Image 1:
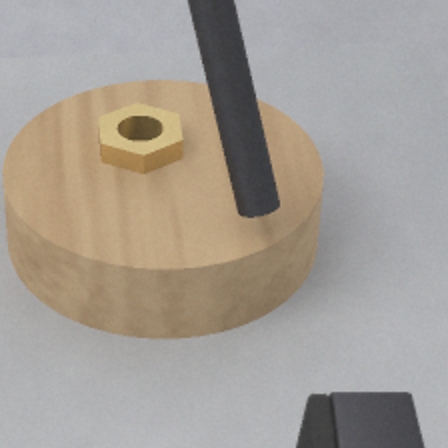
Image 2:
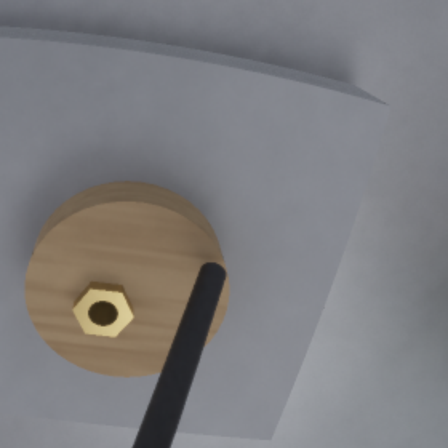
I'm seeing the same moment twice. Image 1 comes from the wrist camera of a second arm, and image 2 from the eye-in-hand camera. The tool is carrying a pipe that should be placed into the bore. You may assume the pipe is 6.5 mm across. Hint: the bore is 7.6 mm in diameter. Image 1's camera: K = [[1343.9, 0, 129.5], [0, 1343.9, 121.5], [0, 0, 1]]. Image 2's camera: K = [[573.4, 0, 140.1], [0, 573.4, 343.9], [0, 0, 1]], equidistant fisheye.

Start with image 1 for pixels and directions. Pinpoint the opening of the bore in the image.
(140, 128)
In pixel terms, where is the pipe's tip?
(259, 208)
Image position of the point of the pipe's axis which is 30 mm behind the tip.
(214, 17)
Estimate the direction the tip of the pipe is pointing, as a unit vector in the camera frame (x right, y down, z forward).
[0.24, 0.92, 0.30]
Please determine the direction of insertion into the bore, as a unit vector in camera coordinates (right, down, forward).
[0.01, 0.83, 0.56]
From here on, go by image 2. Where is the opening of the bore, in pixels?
(103, 313)
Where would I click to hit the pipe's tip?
(213, 273)
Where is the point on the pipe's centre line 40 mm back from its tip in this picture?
(167, 402)
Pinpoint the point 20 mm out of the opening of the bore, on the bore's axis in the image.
(99, 363)
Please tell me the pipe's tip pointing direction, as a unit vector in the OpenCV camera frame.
[0.30, -0.69, 0.66]
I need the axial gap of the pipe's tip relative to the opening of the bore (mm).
1.3 mm
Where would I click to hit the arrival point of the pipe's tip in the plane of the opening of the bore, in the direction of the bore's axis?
(212, 270)
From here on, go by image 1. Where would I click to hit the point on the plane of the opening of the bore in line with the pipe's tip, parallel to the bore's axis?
(258, 214)
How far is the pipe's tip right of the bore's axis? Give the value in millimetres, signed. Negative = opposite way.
18.8
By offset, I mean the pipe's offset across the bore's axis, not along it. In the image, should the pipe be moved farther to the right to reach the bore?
No
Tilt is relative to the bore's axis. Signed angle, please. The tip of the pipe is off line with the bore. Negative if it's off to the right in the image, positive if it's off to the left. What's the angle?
-14°
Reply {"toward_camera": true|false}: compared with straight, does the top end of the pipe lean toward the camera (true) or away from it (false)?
{"toward_camera": false}
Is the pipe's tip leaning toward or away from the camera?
It's leaning toward the camera.
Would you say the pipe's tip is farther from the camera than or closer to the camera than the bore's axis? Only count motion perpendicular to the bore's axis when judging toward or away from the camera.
closer
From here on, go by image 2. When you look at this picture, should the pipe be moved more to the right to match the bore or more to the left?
left
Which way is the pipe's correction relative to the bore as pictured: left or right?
Left
